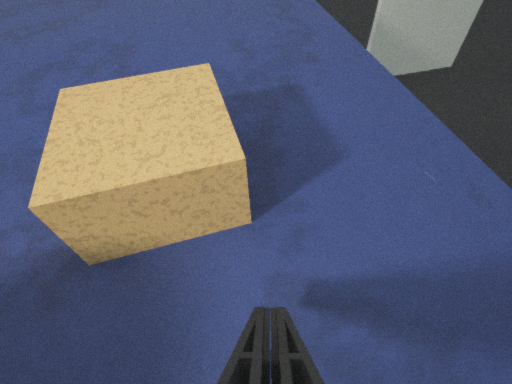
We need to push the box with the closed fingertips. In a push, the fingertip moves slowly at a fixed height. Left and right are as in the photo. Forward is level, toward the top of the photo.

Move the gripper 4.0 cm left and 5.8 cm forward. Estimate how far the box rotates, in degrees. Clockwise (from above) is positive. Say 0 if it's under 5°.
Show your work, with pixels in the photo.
The push goes from [270, 317] to [178, 187].
In the photo, it goes mostly up.
The center of mass is at [154, 155]. Projected to the push's height, it's at [157, 162].
The push's line passes through the center of mass.
Pushing up, through the center of mass, slides it with almost no turn.
Answer: 0

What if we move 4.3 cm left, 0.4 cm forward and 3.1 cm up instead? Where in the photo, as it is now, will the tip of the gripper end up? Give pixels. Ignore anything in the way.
[102, 266]

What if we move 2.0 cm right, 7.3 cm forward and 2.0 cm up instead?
[311, 126]

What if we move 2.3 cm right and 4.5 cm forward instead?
[322, 207]

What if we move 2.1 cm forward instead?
[268, 258]

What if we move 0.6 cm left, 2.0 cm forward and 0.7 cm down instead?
[252, 268]

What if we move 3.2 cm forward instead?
[267, 234]
